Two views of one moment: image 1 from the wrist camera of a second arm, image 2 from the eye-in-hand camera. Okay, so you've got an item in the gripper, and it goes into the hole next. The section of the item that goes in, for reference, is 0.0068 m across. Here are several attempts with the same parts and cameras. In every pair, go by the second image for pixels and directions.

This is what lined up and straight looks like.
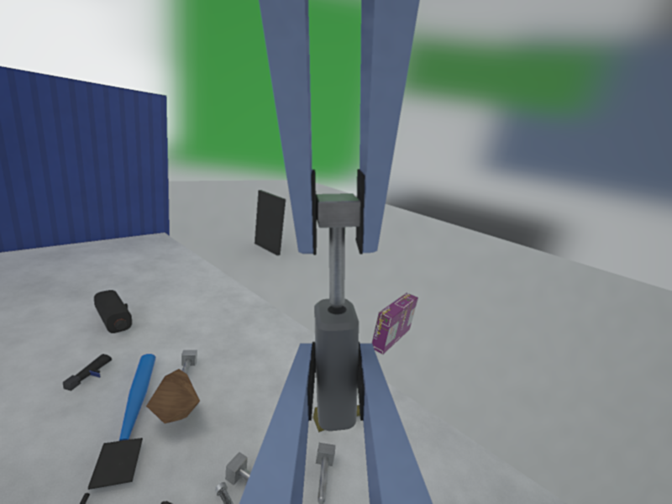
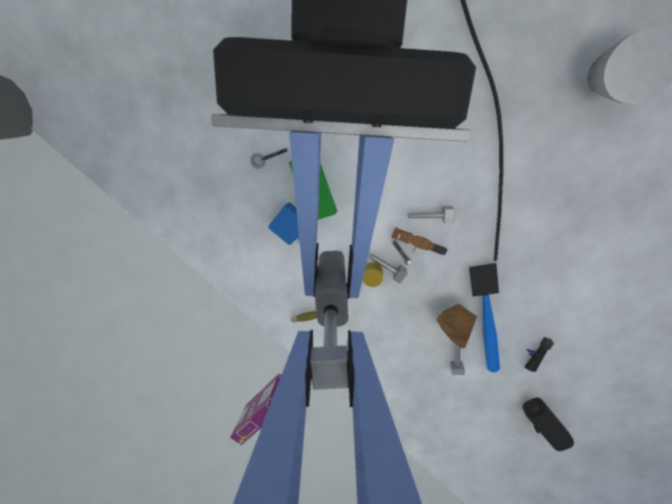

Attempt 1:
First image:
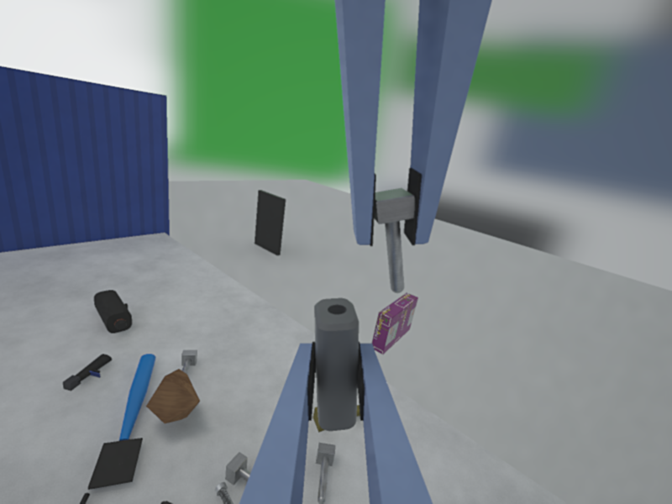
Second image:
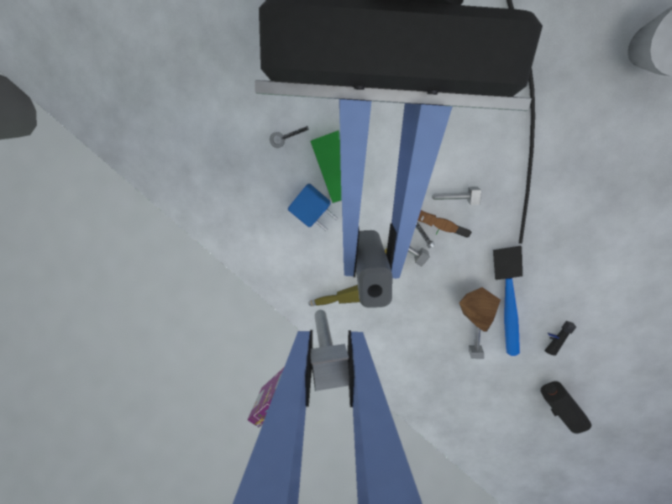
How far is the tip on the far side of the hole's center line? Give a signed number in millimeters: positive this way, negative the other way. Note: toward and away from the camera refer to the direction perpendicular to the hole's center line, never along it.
+11.8
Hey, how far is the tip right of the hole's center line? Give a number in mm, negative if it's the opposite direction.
-31.5
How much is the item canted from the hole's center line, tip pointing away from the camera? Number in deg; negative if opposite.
+1.6
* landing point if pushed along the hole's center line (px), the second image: (319, 311)

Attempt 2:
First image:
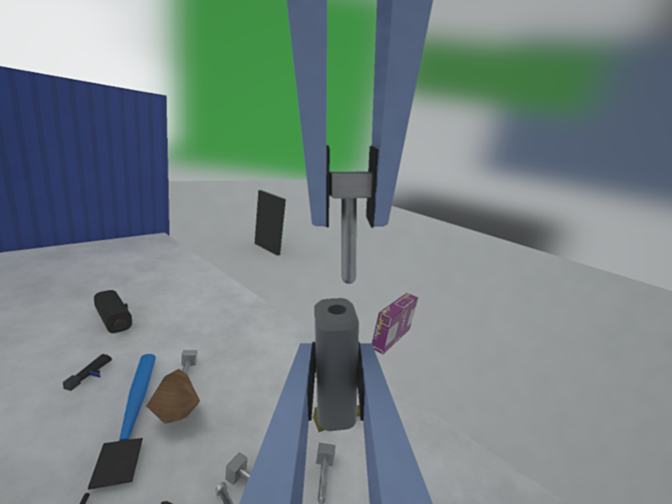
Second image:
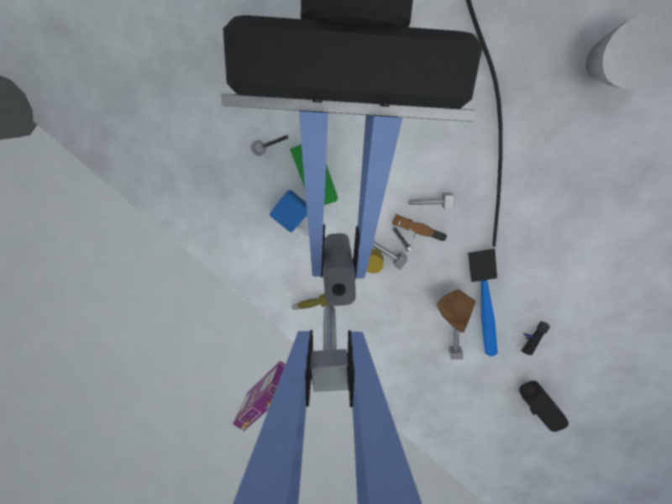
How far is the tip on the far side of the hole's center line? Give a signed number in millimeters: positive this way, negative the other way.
+5.4
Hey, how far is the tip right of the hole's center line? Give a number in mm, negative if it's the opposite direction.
-5.8
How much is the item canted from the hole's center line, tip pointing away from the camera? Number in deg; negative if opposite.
-5.6
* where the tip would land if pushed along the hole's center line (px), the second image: (329, 297)

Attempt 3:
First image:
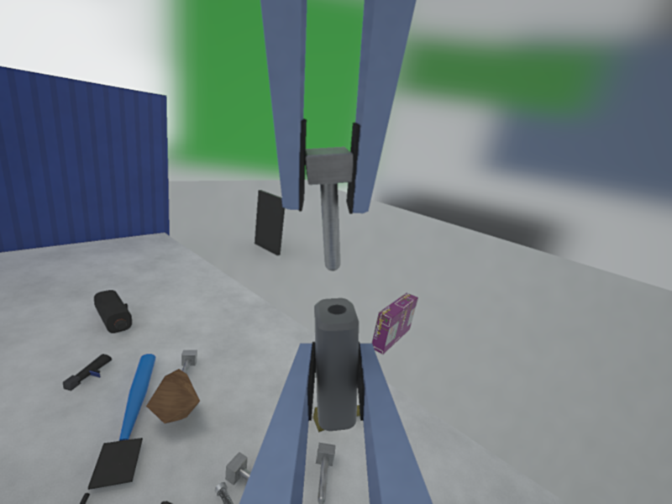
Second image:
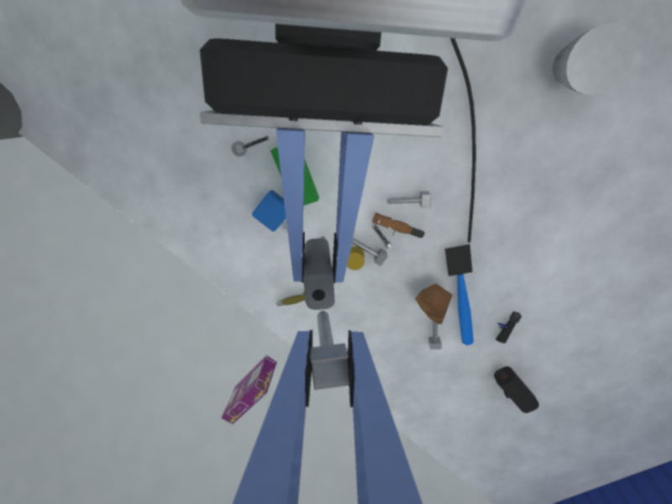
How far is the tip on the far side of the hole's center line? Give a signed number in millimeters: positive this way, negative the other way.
0.0
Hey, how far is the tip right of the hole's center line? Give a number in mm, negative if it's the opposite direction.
+1.8
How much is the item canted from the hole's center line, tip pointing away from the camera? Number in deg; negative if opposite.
+4.9
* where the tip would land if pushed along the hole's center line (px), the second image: (321, 295)
